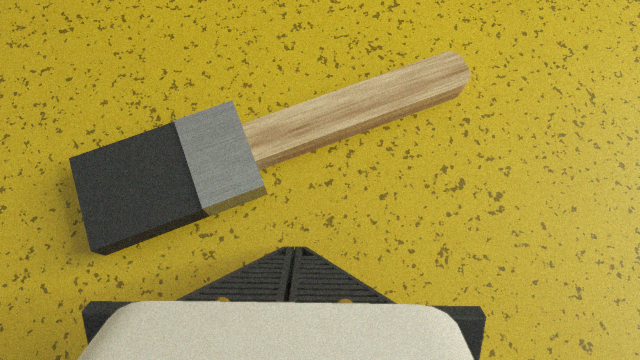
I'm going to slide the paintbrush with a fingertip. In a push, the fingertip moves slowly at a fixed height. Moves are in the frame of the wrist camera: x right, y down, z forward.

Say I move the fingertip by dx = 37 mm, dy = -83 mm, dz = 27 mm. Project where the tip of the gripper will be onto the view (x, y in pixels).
(380, 65)

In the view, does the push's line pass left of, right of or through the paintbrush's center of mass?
Right of it

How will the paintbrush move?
It slides, and turns counterclockwise by about 15° (seen from above).

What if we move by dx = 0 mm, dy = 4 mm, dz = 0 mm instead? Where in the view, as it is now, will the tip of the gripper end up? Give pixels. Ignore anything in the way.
(294, 267)

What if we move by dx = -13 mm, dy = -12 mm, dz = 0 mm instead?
(261, 226)
